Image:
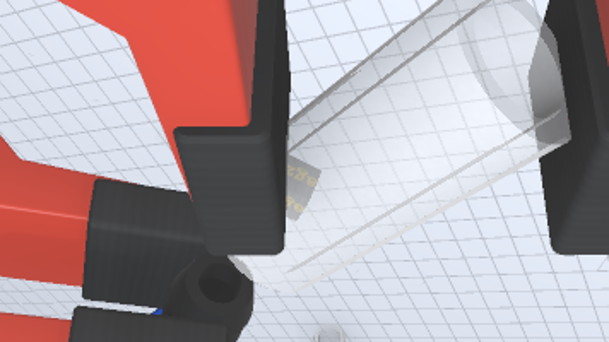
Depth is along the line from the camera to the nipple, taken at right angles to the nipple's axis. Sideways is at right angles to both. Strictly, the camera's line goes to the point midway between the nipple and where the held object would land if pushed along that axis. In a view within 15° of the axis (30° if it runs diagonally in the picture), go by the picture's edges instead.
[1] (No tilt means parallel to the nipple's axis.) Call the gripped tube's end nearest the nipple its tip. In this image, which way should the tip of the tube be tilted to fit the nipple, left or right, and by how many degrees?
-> Right, 19 degrees

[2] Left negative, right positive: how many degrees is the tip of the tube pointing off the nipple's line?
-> -19°

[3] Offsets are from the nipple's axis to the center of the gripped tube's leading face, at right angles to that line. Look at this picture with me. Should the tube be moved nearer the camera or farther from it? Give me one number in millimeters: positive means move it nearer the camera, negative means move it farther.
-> +3 mm

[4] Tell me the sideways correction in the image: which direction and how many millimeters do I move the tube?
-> Left, 3 mm

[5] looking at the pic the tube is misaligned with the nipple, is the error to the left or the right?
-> to the right
